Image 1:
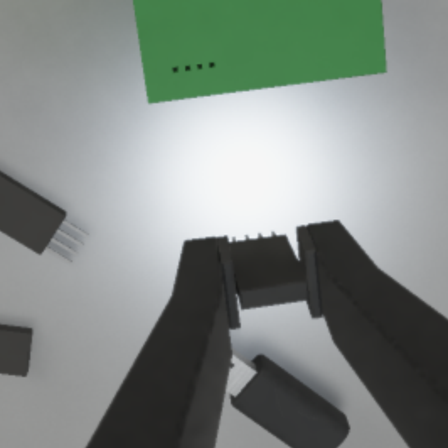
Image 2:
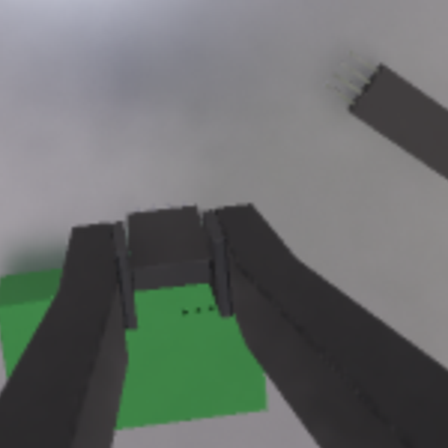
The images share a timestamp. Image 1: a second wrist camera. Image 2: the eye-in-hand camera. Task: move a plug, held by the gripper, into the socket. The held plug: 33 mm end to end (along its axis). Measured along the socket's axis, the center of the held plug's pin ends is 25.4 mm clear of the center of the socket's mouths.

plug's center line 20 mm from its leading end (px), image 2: (167, 245)
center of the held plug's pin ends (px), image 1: (253, 235)

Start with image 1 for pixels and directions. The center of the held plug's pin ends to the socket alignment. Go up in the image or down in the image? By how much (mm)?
28 mm up

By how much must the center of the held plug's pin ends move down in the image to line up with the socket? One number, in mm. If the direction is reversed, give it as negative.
-28
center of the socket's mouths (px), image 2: (204, 309)
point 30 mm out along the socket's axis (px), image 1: (196, 91)

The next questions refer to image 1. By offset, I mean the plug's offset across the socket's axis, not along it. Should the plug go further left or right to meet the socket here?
left

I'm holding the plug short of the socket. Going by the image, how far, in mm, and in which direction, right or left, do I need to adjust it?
11 mm, left
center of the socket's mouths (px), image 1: (193, 67)

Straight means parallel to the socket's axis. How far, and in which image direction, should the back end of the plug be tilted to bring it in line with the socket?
2° to the left

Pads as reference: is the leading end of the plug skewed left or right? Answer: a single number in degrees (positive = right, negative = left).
-2
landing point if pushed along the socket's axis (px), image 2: (150, 167)
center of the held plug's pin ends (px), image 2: (161, 206)
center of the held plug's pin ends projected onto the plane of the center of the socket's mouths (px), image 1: (244, 200)

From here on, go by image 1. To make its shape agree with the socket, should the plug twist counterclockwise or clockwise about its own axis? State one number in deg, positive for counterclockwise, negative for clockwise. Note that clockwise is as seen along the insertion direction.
0

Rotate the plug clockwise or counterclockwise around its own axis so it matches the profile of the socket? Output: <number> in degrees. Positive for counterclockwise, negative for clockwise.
0
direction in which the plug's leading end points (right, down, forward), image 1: [-0.07, -0.30, 0.95]
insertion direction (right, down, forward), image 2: [-0.04, -0.31, 0.95]
